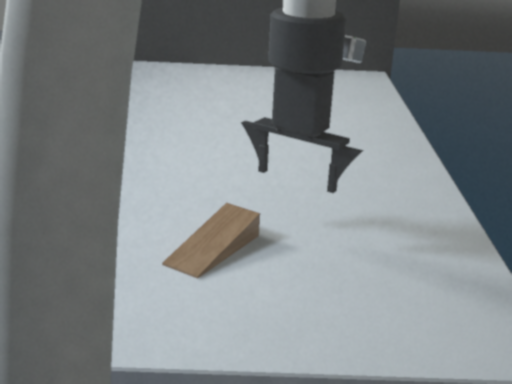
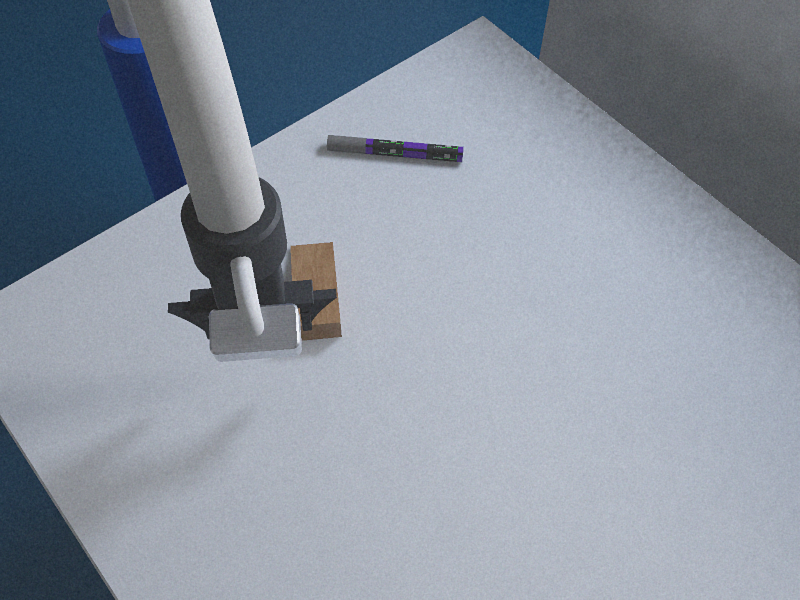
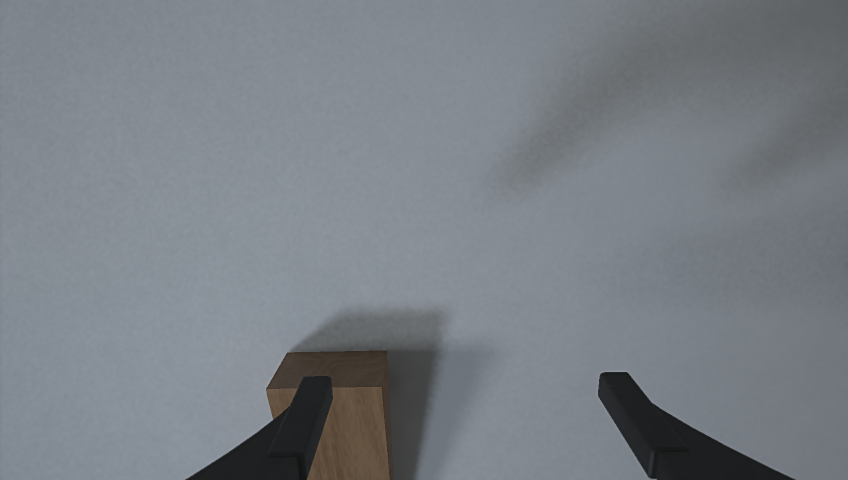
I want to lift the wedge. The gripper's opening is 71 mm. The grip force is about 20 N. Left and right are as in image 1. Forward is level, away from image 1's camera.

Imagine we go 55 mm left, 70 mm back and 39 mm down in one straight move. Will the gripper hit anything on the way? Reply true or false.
false
